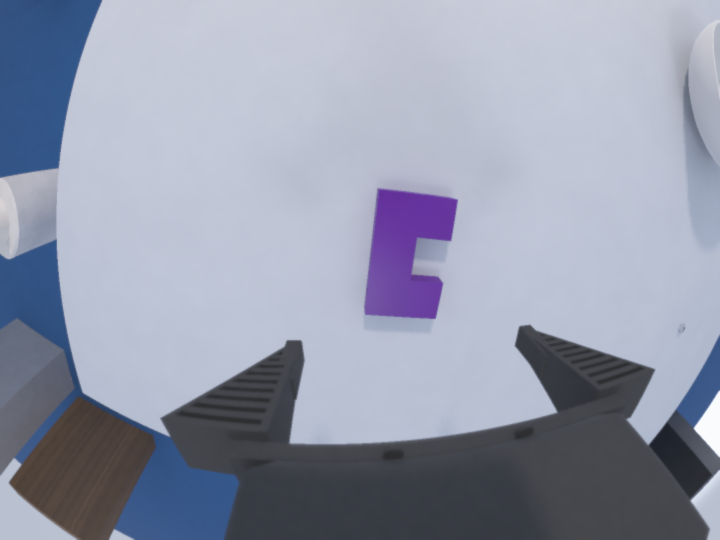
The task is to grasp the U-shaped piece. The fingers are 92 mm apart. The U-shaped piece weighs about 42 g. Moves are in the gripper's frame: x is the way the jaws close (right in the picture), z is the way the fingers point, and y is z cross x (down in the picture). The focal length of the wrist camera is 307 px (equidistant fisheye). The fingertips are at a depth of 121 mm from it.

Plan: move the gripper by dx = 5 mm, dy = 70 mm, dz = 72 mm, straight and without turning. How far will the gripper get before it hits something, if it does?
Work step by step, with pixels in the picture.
Path of the gripper's tip: [416, 346] to [398, 370]
Height above the table: 96 mm to 23 mm
Nothing is in the way.
Answer: All the way

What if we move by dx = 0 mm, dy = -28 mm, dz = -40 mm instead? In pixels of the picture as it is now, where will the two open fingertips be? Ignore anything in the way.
[270, 346] and [587, 321]

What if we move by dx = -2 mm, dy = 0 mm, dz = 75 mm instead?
[316, 282] and [459, 276]

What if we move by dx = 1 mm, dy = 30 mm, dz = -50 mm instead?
[302, 498] and [551, 464]

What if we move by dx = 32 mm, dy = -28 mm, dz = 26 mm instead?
[377, 261] and [552, 256]

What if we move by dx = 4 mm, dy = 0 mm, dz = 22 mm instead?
[317, 323] and [502, 313]

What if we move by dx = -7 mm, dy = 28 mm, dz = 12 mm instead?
[298, 383] and [482, 371]

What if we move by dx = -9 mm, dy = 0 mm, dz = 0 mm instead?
[282, 350] and [498, 338]

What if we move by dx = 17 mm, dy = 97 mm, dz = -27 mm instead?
[355, 516] and [514, 492]
